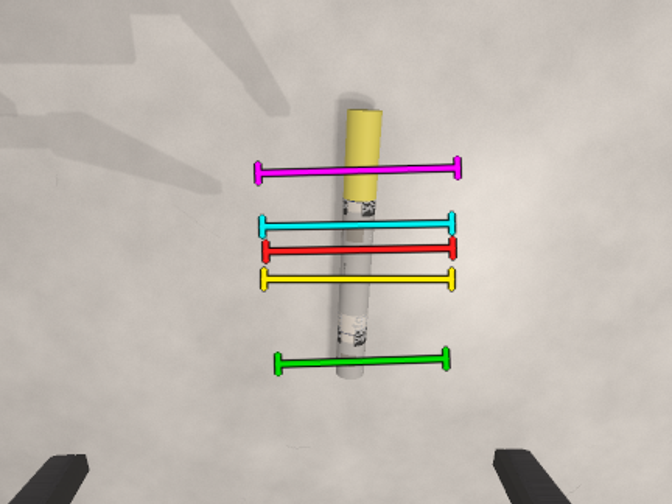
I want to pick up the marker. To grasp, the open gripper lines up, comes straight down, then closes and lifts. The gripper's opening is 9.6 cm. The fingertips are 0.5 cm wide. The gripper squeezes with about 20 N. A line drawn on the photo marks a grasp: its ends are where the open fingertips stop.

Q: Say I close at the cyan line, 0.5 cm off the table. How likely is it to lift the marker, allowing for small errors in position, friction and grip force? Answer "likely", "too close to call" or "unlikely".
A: likely
